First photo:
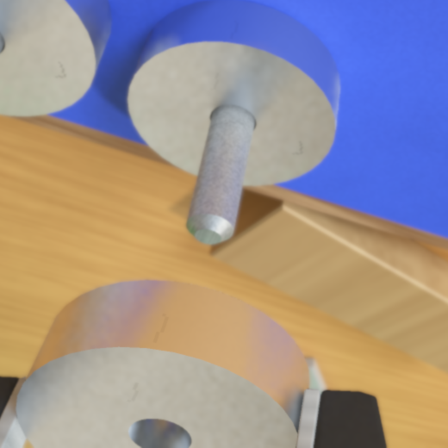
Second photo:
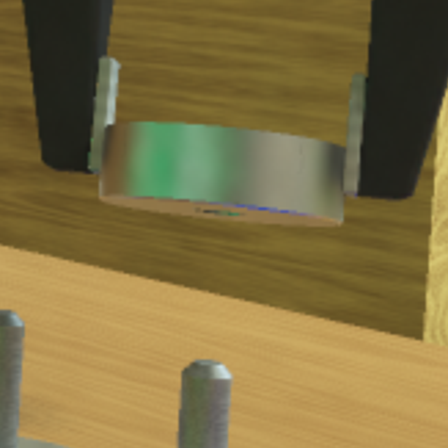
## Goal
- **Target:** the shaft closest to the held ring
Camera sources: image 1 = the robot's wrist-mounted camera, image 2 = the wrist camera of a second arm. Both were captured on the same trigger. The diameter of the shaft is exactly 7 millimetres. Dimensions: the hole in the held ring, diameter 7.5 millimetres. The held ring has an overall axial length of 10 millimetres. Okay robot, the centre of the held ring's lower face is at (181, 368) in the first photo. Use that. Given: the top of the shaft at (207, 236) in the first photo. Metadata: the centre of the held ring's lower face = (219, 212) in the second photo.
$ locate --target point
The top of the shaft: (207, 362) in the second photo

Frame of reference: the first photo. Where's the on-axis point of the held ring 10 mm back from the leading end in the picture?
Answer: (160, 435)

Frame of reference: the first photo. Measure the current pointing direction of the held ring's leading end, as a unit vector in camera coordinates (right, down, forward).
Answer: [0.04, -0.65, 0.76]

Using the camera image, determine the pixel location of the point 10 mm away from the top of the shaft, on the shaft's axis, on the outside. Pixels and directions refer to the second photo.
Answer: (212, 290)

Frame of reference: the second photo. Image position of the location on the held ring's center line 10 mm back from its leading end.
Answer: (225, 140)

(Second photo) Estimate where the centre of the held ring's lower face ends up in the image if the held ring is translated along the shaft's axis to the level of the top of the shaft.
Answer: (209, 362)

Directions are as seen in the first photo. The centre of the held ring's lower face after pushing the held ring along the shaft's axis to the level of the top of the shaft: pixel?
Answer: (209, 236)

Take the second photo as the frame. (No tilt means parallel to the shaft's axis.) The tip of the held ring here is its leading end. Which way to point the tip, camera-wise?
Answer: Away from the camera.

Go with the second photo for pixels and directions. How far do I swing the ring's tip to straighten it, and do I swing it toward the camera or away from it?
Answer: 11°, away from the camera

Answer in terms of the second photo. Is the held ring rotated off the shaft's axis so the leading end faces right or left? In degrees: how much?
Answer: 1° left

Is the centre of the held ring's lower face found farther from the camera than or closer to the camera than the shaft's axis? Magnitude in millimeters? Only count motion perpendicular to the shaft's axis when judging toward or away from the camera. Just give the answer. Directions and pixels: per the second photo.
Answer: 0 mm

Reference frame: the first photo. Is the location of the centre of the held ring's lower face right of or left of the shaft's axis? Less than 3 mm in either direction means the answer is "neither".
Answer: neither
